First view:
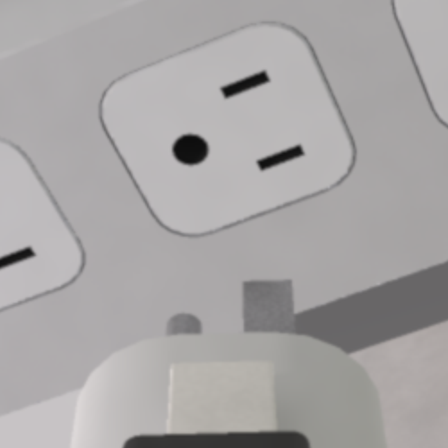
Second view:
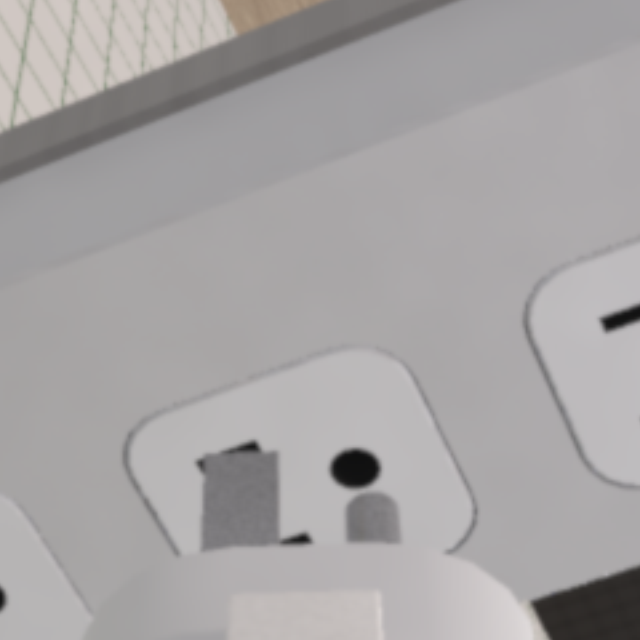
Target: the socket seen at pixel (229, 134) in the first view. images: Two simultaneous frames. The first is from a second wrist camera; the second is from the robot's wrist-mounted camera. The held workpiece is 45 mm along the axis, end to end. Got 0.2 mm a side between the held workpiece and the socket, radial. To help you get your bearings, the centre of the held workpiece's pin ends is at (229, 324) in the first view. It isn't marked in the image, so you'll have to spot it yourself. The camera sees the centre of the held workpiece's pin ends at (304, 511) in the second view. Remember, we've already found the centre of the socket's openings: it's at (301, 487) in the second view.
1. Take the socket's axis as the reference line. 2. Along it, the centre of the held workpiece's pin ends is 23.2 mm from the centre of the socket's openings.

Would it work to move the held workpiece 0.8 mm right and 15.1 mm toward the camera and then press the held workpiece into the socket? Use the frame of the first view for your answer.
No. Turn the held workpiece 22 degrees counterclockwise, as seen from its tail end. Then make that move, and slide it straight in.
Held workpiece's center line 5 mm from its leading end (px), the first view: (229, 347)
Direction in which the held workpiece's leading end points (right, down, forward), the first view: [0.01, -0.54, 0.84]
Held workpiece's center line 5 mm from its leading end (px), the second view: (305, 549)
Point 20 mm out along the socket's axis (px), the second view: (300, 618)
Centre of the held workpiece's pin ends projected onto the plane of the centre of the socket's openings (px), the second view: (305, 363)
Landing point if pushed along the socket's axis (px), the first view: (226, 224)
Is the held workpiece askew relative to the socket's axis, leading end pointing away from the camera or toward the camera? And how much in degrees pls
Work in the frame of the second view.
Toward, 2 degrees
